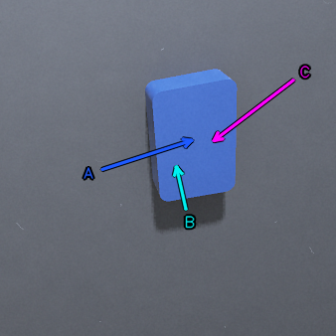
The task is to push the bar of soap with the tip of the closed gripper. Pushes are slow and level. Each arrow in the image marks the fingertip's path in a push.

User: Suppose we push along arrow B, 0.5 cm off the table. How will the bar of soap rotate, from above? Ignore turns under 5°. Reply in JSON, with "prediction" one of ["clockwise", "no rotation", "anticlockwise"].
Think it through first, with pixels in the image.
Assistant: The push goes from (185, 209) to (176, 167).
In the image, it goes mostly up.
The center of mass is at (190, 137). Projected to the push's height, it's at (188, 133).
The push's line passes left of the center of mass.
Pushing up, left of the center of mass, turns it clockwise.
Answer: {"prediction": "clockwise"}
